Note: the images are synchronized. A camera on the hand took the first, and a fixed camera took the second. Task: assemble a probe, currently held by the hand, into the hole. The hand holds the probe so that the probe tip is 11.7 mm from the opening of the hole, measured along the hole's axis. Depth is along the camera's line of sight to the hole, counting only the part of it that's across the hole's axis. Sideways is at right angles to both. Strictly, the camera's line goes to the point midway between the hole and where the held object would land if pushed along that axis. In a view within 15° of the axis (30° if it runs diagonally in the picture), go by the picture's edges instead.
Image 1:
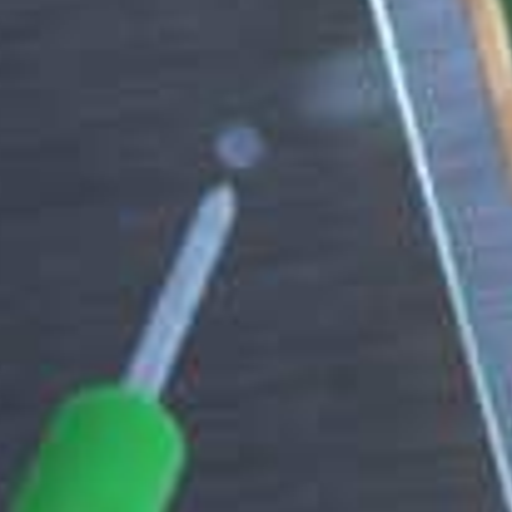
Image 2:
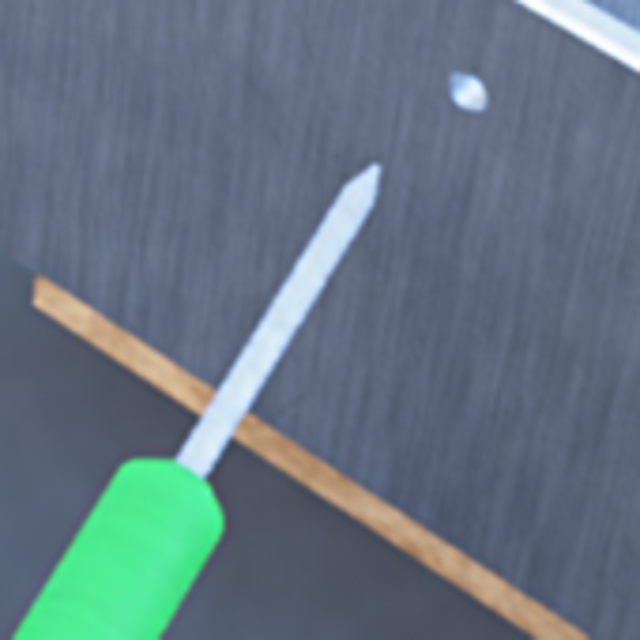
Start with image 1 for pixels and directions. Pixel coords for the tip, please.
(227, 186)
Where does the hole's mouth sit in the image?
(240, 146)
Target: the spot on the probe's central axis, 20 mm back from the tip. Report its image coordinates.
(164, 333)
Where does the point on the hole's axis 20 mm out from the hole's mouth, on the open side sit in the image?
(162, 227)
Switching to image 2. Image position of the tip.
(376, 166)
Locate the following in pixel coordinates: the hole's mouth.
(467, 91)
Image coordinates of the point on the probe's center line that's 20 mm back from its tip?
(255, 364)
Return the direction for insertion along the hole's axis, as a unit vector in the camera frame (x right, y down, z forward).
[0.66, -0.52, 0.54]
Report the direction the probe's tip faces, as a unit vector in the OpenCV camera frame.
[0.50, -0.59, 0.63]
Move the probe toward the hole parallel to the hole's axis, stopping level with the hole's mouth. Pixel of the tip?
(471, 72)
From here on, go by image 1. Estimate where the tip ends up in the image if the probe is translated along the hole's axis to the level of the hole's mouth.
(270, 141)
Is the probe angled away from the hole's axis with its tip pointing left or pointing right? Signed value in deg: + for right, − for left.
-4
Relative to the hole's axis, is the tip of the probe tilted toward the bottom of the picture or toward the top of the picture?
Up
